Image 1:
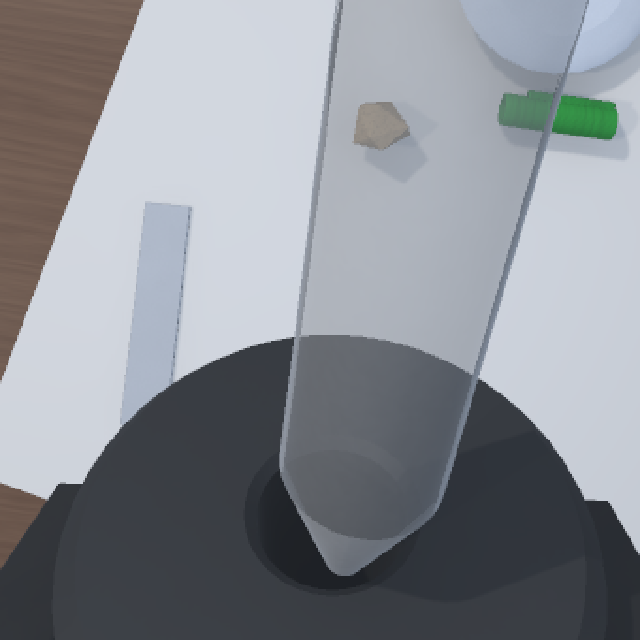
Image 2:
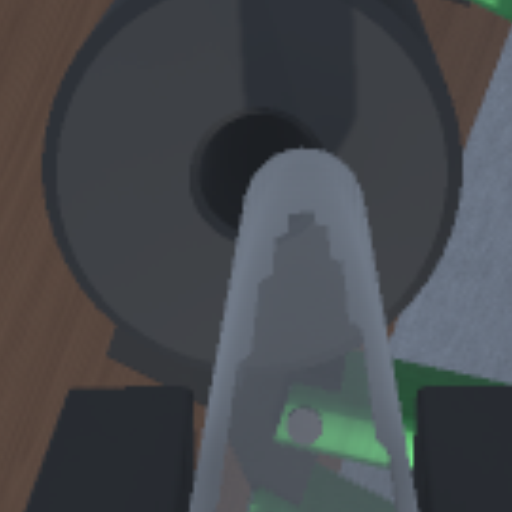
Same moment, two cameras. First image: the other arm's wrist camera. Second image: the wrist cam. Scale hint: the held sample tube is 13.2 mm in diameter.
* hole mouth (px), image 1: x=333, y=505
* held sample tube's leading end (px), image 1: x=343, y=557
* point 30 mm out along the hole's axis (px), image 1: x=341, y=236
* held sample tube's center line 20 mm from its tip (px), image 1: x=379, y=384
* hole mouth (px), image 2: x=259, y=177
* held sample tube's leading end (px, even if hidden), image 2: x=304, y=183
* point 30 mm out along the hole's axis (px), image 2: x=247, y=285
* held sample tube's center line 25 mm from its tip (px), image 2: x=304, y=244
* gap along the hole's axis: 0.3 mm
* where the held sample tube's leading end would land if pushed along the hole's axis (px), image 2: x=304, y=182
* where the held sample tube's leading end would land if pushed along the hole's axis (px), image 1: x=343, y=559

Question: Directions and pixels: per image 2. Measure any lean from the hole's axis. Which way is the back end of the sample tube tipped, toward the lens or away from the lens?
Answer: Toward the lens

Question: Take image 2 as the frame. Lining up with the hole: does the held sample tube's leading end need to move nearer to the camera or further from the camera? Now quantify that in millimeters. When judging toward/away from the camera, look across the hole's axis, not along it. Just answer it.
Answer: 0.3 mm nearer

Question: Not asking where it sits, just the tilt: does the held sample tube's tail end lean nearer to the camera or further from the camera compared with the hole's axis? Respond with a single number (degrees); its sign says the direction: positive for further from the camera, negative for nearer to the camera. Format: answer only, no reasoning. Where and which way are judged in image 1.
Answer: 2

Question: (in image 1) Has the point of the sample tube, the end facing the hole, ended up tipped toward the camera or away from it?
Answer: Toward the camera
